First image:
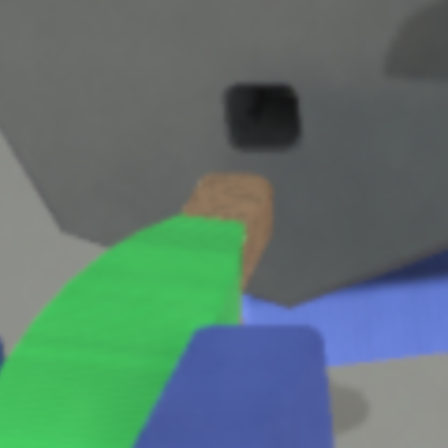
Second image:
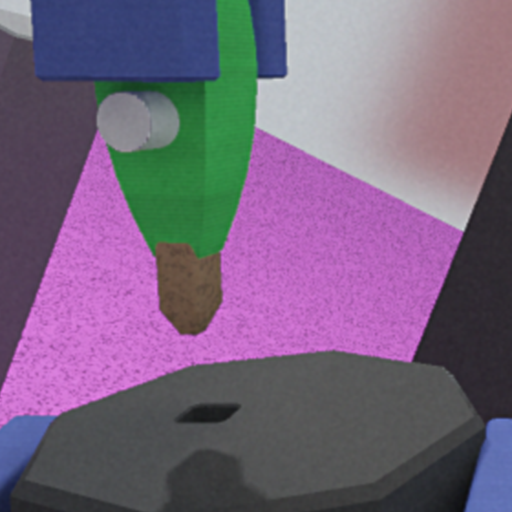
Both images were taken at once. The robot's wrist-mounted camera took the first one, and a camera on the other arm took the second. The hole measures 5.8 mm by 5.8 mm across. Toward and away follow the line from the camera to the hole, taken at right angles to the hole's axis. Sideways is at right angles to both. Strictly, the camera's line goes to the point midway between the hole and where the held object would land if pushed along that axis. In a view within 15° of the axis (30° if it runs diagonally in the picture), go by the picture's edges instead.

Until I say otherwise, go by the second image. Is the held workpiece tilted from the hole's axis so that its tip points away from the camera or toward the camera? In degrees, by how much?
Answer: 0 degrees
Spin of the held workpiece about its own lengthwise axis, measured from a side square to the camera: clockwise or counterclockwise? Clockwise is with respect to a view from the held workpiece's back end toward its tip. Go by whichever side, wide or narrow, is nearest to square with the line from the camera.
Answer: Clockwise
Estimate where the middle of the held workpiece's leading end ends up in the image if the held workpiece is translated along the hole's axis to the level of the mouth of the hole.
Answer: [197, 418]
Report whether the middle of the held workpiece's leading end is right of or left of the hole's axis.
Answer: Left
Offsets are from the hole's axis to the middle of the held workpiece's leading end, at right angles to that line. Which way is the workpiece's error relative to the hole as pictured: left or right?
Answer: Left
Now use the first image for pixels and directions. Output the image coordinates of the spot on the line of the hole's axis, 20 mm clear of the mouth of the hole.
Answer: [186, 248]
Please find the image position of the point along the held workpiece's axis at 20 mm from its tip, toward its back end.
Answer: [162, 339]
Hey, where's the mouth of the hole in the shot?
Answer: [263, 117]
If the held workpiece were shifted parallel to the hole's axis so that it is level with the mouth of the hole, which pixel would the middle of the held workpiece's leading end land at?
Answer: [284, 122]
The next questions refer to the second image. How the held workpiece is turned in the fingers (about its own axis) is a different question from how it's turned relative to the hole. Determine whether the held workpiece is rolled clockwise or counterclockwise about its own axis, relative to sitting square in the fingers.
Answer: Clockwise
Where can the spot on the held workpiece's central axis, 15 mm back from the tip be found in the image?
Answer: [186, 206]
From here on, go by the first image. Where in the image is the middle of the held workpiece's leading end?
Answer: [248, 186]
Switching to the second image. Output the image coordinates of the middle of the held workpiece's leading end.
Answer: [192, 332]
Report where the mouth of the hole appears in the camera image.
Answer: [208, 413]
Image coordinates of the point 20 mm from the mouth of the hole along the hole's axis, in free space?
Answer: [199, 249]
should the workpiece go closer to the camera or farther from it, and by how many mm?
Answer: farther from the camera, 1.3 mm
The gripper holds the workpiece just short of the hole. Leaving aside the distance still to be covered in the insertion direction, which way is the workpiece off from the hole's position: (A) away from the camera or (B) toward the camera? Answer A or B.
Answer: B
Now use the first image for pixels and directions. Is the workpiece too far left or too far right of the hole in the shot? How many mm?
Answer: Right, 1.7 mm
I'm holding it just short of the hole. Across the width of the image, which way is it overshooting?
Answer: To the right.
